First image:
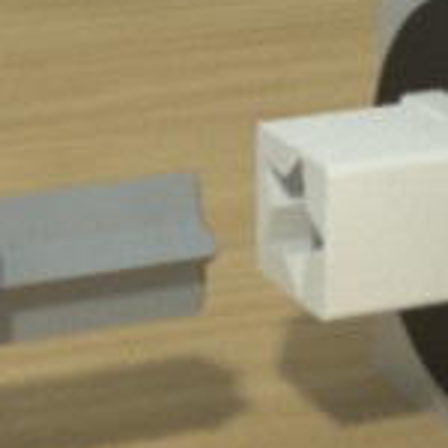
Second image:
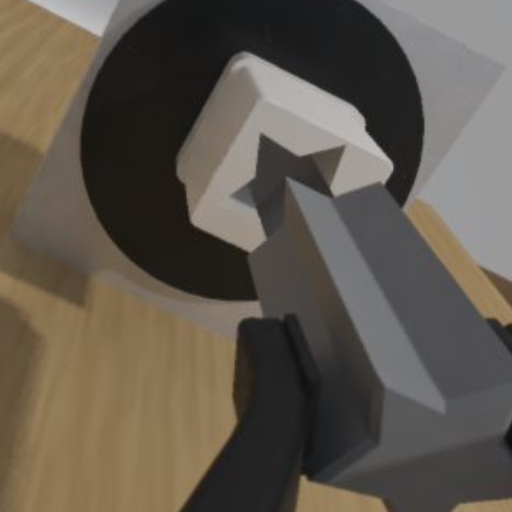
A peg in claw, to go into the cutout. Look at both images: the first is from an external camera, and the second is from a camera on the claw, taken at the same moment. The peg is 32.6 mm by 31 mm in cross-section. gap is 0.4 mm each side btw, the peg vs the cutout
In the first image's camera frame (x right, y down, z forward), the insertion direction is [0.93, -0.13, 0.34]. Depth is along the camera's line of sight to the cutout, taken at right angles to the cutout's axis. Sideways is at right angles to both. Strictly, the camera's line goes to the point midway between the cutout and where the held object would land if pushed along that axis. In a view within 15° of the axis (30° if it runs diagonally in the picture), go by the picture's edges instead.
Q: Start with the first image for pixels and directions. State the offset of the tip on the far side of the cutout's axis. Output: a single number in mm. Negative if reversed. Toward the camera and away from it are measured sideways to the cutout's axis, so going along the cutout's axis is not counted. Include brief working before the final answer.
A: The first image: tip at (193, 236), cutout at (290, 220)
The second image: tip at (322, 235), cutout at (289, 194)
Let g be the gap along the axis, d the offset away from the first image's camera, and s the offset downward in the first image
s ≈ 0.3 mm
In the first image it looks 21.8 mm out along the axis: 0.92 g + 0.4 d = 21.8
In the second image it looks 2.8 mm across the axis (right is positive): -0.85 d - 0.52 s = 2.8
Solving: g = 25.2 mm, d = -3.5 mm
So: -3.5
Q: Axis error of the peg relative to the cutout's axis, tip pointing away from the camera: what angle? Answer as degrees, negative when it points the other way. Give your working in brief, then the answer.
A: Tip at (193, 236)
30 mm back along its center line: (66, 255)
If it were straight, that would be at (66, 255)
The difference has a component of 0.1 px towards the camera
At about 1.47 px/mm, that's 0.1 / 1.47 = 0.1 mm
Its tail end leans asin(0.1 / 30) = 0° that way
So: 0
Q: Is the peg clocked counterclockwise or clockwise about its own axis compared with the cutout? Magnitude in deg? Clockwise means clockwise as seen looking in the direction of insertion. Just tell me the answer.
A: Counterclockwise, 6°
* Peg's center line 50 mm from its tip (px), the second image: (378, 350)
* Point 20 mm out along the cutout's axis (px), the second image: (302, 224)
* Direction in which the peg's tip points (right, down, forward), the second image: [0.06, -0.42, 0.91]
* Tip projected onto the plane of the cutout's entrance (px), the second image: (303, 196)
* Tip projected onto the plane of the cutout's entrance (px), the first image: (297, 221)
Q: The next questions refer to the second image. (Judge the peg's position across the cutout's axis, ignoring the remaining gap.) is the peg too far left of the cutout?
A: no
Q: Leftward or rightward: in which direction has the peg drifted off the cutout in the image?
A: Rightward
